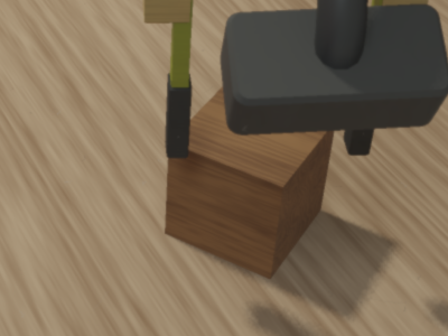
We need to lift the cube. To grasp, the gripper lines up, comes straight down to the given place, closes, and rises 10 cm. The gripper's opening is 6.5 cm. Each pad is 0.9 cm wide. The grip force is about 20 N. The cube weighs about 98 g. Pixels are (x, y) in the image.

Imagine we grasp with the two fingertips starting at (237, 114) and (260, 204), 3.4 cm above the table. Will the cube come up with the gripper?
No
